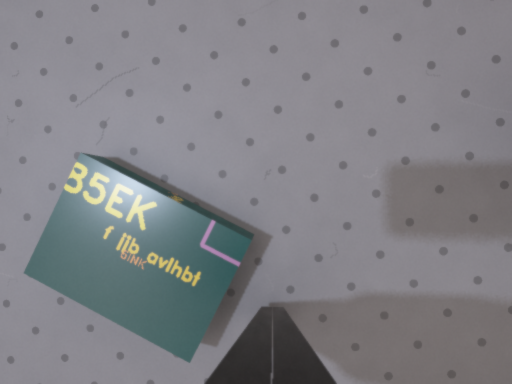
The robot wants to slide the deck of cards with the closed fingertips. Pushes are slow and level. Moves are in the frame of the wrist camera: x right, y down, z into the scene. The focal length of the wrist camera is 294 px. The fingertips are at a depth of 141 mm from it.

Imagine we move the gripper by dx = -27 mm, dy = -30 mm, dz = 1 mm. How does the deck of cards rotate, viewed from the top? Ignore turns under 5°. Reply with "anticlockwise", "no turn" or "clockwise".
anticlockwise

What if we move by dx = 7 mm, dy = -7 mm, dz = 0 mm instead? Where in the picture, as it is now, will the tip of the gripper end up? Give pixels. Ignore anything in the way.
(287, 301)

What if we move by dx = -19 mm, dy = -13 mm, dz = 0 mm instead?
(233, 289)

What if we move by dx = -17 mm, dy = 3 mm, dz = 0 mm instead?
(236, 322)

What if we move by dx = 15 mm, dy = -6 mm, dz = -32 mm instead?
(318, 336)

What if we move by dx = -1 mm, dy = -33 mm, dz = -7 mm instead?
(271, 250)
